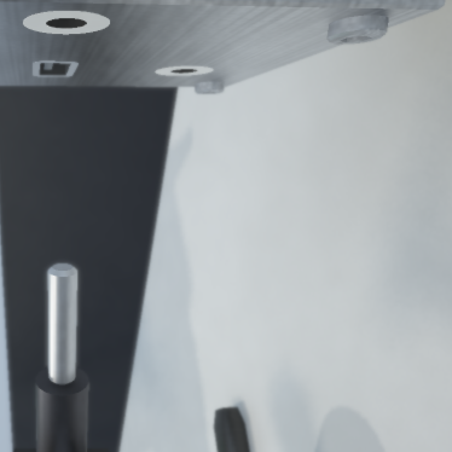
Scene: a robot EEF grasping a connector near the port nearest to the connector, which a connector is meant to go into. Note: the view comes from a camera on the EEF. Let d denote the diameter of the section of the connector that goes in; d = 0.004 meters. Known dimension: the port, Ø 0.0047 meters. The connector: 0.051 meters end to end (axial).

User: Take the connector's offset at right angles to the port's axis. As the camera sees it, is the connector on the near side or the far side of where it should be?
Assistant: the far side
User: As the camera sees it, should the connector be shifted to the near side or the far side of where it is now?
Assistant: the near side
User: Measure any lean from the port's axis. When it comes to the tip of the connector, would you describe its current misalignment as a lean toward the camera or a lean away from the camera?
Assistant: Toward
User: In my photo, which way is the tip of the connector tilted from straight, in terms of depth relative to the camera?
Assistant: Toward the camera
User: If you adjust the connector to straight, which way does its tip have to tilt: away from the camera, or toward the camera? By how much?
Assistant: Away from the camera, 9 degrees
